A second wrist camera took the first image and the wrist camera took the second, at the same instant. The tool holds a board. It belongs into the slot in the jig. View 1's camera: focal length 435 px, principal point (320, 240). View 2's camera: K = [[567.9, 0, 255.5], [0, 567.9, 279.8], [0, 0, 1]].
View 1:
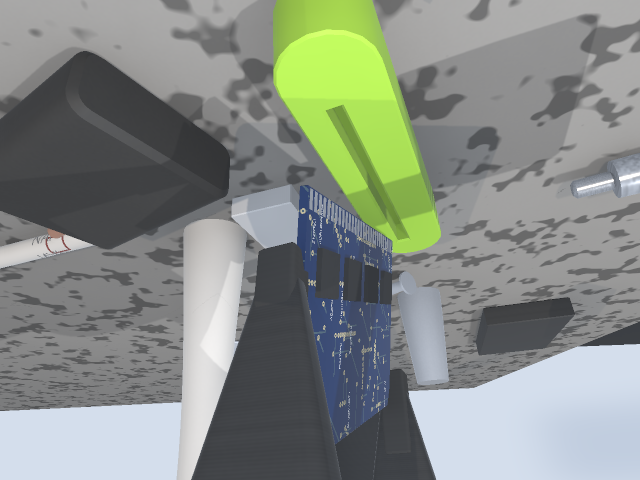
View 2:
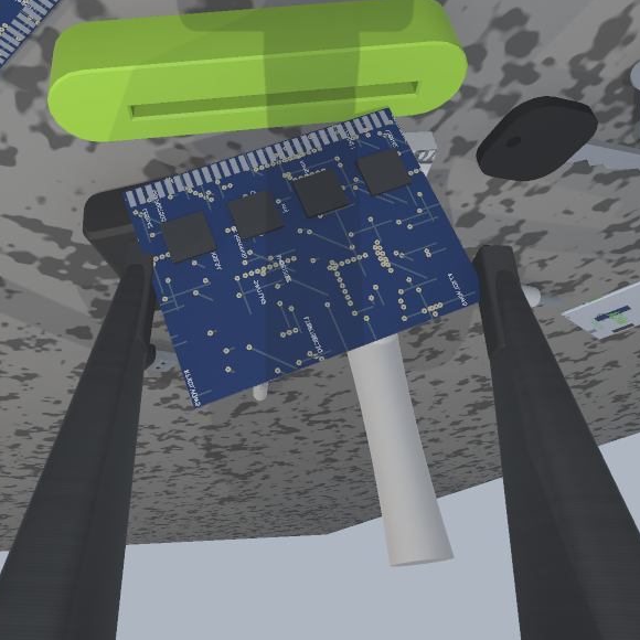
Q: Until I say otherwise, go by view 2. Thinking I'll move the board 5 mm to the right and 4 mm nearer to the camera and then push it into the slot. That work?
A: Not yet. Swing the board's rear end 13 degrees to the left and 14 degrees nearer to the camera, pivoting on its leading end. Then make that move, and slide it straight in.
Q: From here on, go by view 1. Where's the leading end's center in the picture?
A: (358, 220)
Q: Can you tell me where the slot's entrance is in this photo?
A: (376, 190)
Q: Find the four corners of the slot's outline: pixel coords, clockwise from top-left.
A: (325, 112), (341, 107), (408, 239), (398, 241)
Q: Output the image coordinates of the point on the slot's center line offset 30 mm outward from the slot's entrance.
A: (392, 308)
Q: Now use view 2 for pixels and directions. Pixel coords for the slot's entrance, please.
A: (276, 101)
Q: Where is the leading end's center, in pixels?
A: (259, 150)
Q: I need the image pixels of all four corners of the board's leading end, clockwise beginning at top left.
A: (126, 190), (384, 108), (383, 112), (127, 194)
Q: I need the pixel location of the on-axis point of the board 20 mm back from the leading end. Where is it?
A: (295, 232)
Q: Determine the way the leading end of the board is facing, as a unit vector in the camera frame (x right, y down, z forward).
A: [-0.35, -0.89, 0.30]
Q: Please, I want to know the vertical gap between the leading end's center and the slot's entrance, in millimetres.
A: 9
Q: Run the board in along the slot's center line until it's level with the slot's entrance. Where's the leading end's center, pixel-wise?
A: (254, 118)
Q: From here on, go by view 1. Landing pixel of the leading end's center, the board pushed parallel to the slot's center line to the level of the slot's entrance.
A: (354, 185)
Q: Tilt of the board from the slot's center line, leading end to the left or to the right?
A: right
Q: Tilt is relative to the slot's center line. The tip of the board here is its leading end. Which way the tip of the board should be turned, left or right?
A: It should be turned to the left.
